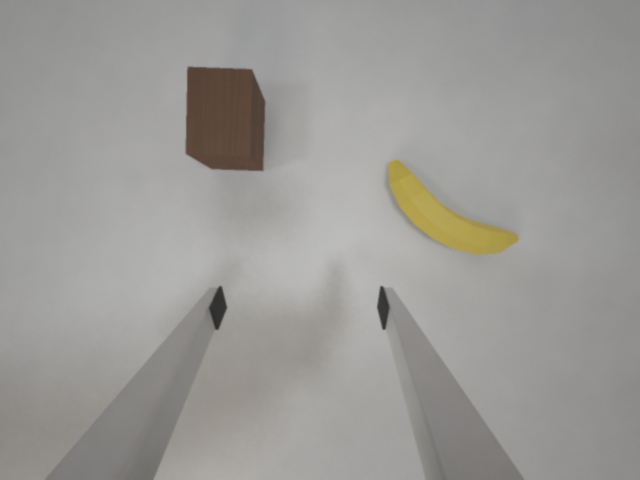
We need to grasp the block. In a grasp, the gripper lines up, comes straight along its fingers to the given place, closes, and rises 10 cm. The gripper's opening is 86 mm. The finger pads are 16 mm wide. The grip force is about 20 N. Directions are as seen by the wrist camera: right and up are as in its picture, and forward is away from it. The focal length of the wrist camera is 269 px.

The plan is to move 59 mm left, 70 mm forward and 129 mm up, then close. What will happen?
It's held firmly, and lifts cleanly.

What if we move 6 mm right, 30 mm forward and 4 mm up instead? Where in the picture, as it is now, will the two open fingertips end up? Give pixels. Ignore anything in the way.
[249, 282] and [377, 281]

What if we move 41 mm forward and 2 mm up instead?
[245, 282] and [365, 281]

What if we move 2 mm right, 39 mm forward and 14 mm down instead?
[247, 305] and [369, 304]

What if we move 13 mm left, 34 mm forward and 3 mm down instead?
[223, 290] and [348, 290]

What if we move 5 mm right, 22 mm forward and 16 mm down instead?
[245, 315] and [379, 315]

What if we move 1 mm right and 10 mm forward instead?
[232, 293] and [376, 293]
